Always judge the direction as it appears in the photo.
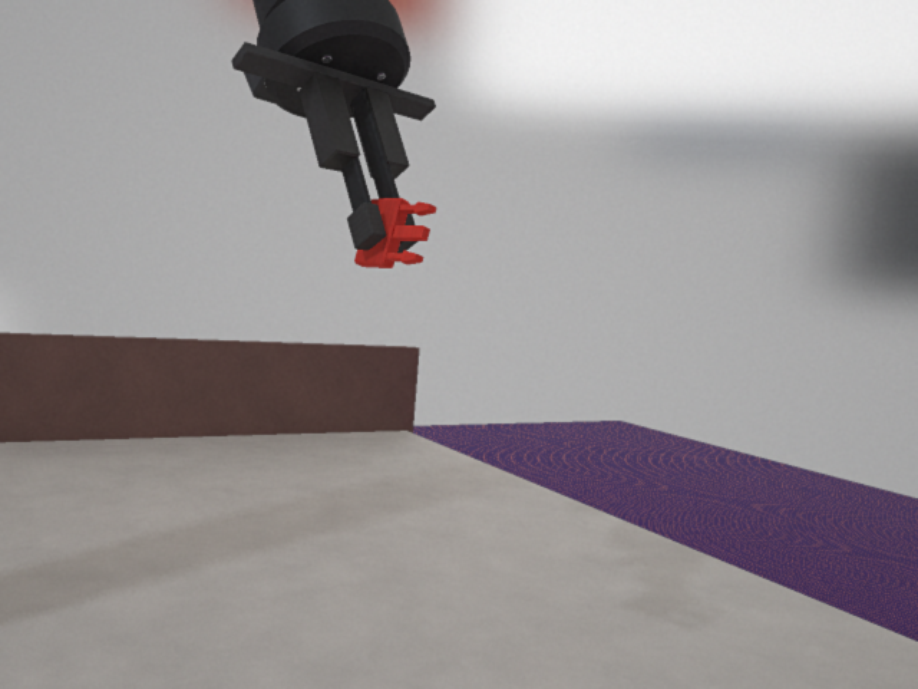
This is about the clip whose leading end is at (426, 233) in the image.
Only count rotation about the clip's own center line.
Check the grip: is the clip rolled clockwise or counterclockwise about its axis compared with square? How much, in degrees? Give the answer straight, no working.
Clockwise, 14°
